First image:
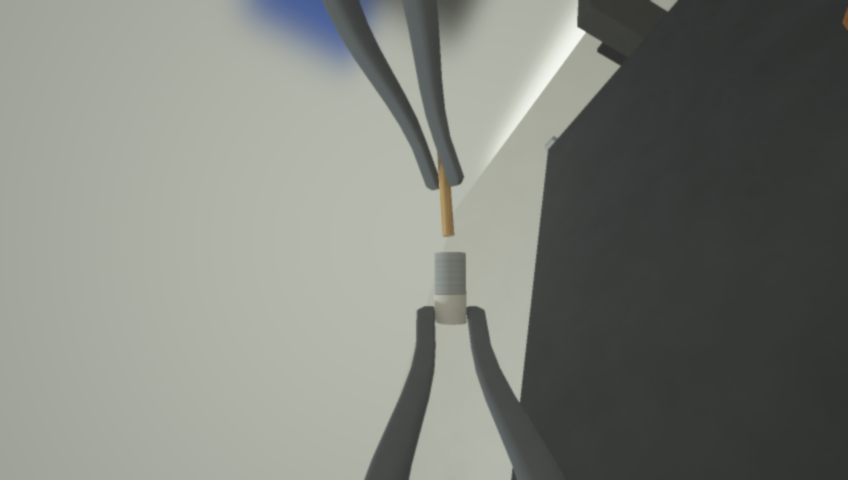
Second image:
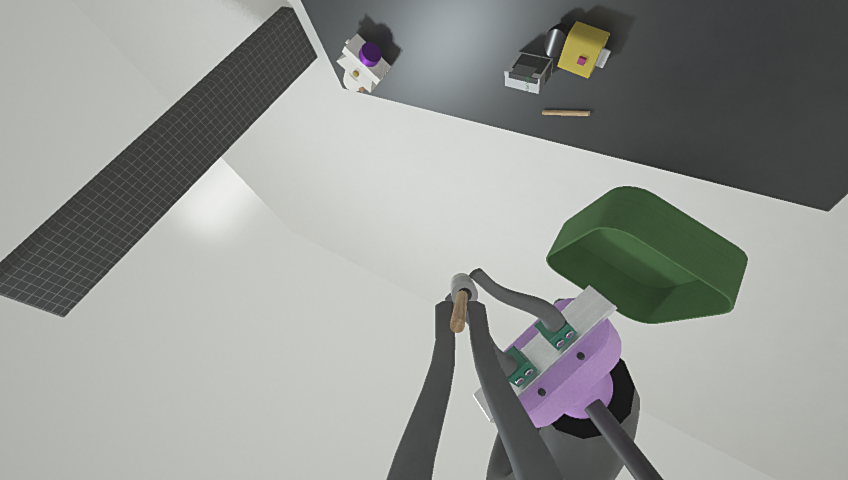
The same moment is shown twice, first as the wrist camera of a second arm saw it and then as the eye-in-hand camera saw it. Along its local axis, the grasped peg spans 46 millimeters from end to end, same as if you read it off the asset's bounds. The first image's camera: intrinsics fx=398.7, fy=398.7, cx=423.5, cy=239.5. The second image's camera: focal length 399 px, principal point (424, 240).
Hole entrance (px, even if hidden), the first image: (450, 253)
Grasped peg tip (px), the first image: (448, 235)
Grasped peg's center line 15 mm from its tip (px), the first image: (445, 197)
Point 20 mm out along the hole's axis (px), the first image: (449, 200)
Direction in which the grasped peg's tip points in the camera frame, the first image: [0.06, 0.98, -0.17]
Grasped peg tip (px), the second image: (462, 296)
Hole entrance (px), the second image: (464, 294)
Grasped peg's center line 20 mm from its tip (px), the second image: (460, 306)
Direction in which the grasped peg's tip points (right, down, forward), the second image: [0.13, -0.06, 0.99]
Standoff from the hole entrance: 6.8 mm
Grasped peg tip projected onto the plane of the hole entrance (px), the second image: (461, 292)
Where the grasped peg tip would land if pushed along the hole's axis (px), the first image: (448, 253)
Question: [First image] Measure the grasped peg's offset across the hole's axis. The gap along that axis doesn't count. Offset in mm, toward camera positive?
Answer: -1.6 mm
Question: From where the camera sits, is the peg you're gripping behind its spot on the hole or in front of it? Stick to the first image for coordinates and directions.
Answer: Behind
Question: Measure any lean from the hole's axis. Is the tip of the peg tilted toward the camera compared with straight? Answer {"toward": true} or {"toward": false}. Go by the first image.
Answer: {"toward": true}
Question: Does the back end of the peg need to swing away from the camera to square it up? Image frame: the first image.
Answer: No
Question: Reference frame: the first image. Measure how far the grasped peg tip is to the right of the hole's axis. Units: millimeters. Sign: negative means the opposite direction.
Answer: -0.5
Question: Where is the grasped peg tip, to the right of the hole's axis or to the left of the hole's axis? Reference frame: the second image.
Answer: Left
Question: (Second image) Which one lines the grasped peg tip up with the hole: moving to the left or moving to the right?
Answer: Right
